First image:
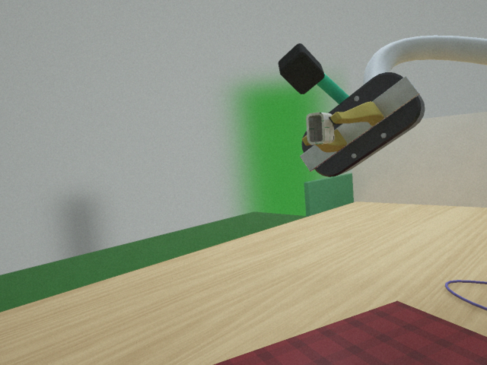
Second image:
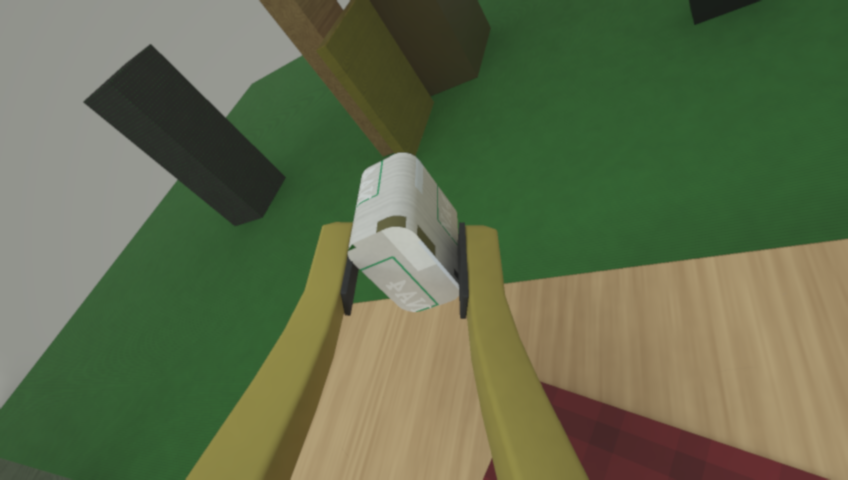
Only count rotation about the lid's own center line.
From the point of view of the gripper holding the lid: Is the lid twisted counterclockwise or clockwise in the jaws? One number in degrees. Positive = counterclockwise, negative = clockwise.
31

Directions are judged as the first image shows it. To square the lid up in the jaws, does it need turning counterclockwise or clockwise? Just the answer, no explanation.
Counterclockwise

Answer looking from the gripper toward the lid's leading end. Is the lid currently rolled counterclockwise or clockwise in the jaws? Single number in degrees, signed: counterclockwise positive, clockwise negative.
31

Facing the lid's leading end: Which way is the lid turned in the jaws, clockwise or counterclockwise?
Clockwise
